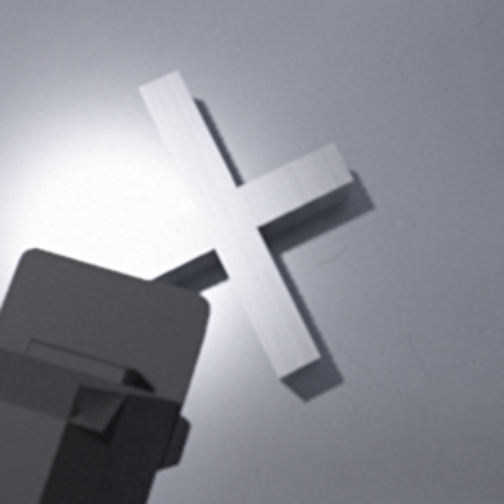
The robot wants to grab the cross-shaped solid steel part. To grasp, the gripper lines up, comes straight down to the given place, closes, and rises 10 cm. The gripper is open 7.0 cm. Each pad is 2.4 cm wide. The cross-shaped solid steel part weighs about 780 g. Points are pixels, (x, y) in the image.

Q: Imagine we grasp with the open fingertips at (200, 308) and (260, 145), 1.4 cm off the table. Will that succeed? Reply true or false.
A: true
